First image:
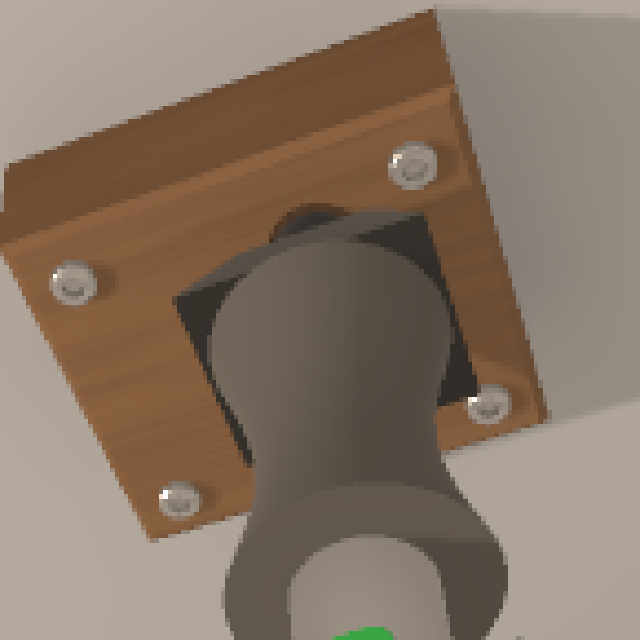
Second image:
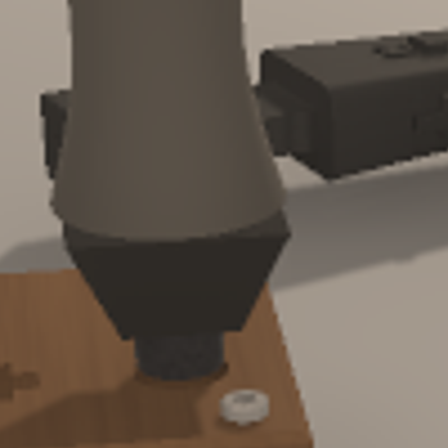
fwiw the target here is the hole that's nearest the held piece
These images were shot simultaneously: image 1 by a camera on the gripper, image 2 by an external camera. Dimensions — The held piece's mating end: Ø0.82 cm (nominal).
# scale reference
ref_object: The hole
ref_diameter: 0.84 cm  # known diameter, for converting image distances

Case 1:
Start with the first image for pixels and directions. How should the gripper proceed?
It's lined up and straight, so guide it straight in.
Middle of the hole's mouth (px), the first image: (316, 246)
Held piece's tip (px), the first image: (316, 248)
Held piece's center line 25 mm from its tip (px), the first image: (338, 406)
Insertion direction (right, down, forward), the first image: [-0.01, -0.70, 0.71]
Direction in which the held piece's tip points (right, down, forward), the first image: [-0.01, -0.70, 0.71]
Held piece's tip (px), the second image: (180, 363)
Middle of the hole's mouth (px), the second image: (180, 369)
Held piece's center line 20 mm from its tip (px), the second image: (166, 158)
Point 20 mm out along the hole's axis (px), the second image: (166, 164)
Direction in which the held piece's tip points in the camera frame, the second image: [-0.02, 0.88, 0.48]
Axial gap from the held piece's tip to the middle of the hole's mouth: 1 mm
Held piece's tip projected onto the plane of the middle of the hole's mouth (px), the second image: (180, 369)
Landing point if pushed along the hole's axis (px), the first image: (315, 245)
